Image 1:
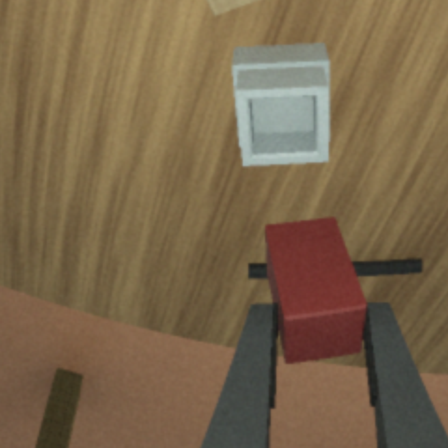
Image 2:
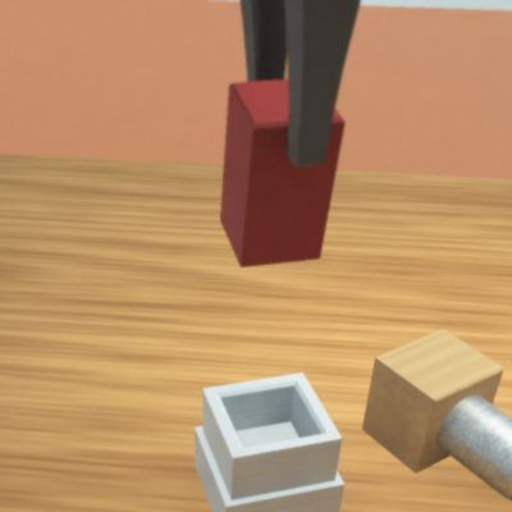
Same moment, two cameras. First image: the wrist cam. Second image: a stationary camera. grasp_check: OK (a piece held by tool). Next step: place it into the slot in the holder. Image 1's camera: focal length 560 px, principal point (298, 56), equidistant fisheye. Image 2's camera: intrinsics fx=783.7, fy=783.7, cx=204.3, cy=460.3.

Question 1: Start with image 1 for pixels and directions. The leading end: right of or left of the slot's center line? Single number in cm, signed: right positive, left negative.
0.2
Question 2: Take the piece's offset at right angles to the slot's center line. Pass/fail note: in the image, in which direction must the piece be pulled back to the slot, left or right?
Left
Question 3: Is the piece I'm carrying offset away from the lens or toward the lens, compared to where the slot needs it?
It's offset away from the lens.
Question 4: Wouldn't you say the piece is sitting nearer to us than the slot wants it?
No
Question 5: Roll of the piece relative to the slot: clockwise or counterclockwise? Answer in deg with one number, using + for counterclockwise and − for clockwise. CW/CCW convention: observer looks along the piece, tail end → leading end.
-2
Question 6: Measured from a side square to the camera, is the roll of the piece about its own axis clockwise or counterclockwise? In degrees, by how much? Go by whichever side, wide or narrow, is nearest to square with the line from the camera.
11° clockwise
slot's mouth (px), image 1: (283, 127)
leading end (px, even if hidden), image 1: (299, 244)
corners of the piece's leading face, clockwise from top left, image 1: (266, 224), (331, 217), (329, 262), (269, 270)
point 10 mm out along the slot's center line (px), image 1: (284, 143)
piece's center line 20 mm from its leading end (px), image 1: (314, 298)
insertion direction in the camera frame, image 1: [-0.06, -0.41, 0.91]
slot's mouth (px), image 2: (270, 412)
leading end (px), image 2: (268, 241)
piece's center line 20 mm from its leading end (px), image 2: (278, 159)
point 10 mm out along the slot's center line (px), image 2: (272, 383)
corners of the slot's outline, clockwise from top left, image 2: (220, 394), (294, 382), (322, 431), (243, 445)
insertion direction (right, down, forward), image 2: [0.00, 0.73, 0.68]
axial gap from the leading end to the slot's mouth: 5.3 cm
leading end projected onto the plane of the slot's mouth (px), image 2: (257, 420)
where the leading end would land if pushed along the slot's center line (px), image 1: (290, 138)
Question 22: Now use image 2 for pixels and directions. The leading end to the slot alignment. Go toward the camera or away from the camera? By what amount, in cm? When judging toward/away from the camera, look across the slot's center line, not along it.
0.4 cm away
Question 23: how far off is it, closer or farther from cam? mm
closer, 4 mm
